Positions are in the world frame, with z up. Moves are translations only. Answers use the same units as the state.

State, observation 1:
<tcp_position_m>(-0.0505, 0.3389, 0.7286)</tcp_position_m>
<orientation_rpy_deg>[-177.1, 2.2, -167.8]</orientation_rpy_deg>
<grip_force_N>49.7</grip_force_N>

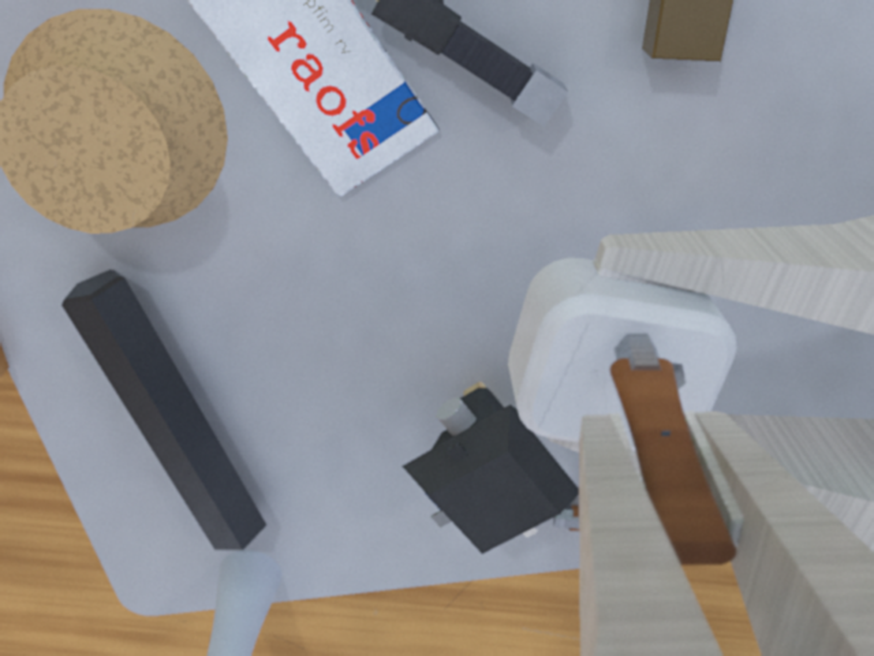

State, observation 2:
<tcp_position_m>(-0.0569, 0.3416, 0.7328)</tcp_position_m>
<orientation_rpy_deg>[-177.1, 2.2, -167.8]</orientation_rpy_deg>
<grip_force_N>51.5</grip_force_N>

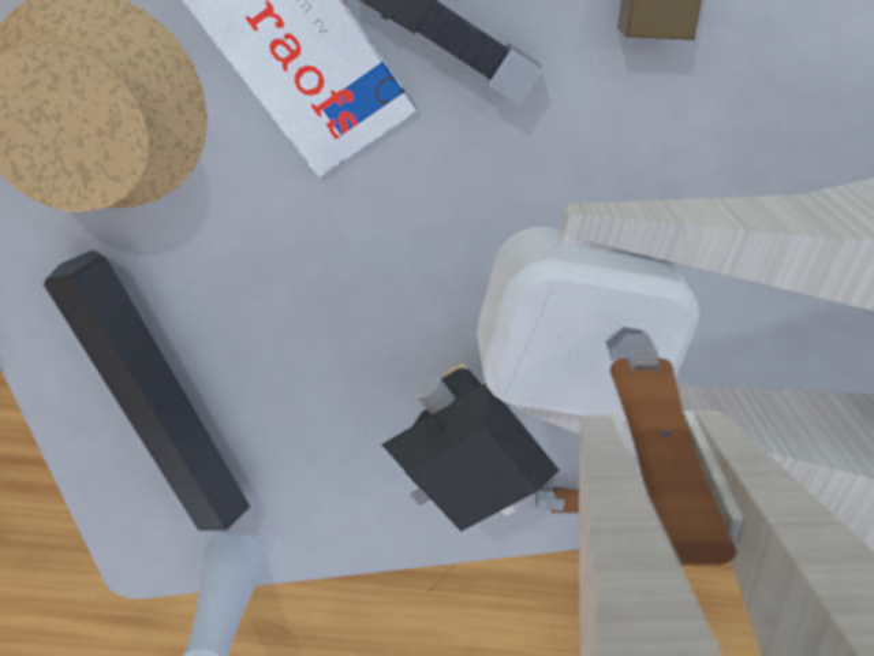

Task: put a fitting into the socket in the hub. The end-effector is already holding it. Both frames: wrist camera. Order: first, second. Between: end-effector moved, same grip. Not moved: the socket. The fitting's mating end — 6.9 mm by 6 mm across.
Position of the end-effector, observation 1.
(-0.0505, 0.3389, 0.7286)
